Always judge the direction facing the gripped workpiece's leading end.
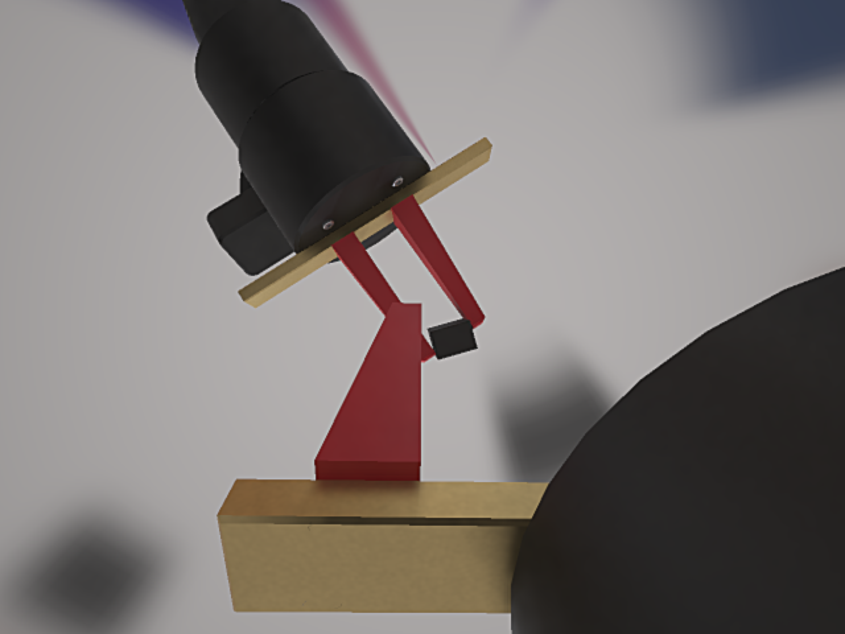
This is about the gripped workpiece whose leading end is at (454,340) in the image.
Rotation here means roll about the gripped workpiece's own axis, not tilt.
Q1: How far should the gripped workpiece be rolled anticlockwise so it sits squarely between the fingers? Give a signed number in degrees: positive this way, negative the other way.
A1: 18
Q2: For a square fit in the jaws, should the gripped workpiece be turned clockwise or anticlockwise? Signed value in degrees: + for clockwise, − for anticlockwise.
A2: -18
